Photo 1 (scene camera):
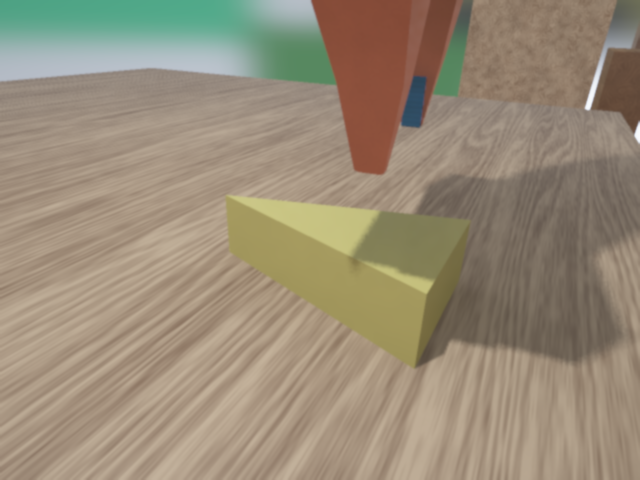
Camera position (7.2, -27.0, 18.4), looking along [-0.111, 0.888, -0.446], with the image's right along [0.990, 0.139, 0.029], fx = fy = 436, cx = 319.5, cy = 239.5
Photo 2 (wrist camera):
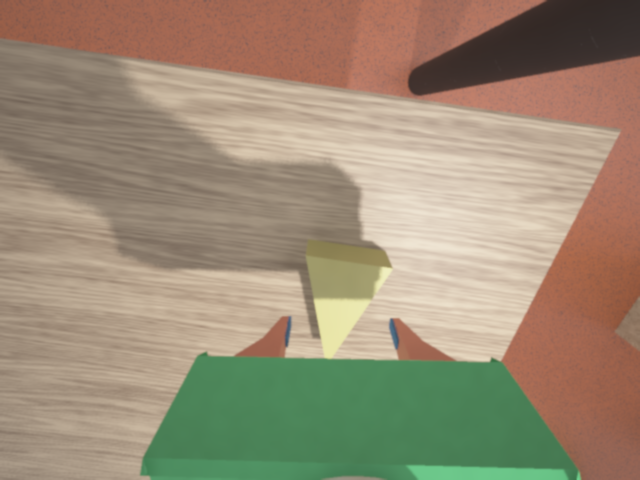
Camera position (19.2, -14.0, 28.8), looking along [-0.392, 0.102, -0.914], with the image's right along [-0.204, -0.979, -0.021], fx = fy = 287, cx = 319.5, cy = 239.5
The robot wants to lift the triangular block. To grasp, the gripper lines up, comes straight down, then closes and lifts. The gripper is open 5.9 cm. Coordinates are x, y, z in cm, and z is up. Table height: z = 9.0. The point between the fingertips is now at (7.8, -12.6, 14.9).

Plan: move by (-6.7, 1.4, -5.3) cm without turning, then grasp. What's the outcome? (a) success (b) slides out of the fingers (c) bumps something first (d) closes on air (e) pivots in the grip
a

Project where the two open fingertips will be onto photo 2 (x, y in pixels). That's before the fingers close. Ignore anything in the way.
(300, 342) and (368, 344)

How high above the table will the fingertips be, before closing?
0.5 cm
